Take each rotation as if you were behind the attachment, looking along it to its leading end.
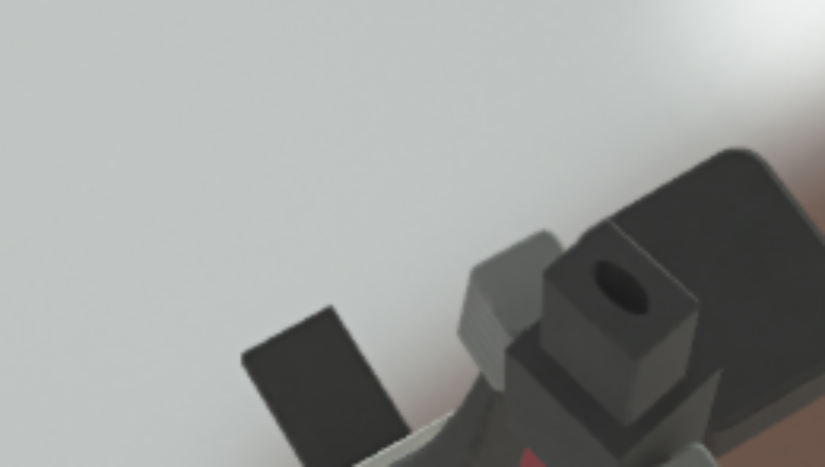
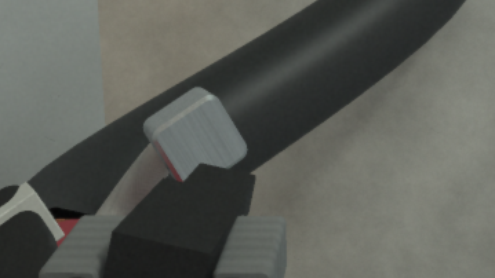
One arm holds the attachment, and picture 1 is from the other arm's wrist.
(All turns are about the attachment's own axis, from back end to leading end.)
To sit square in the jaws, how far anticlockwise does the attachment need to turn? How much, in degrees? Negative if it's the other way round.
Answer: 11
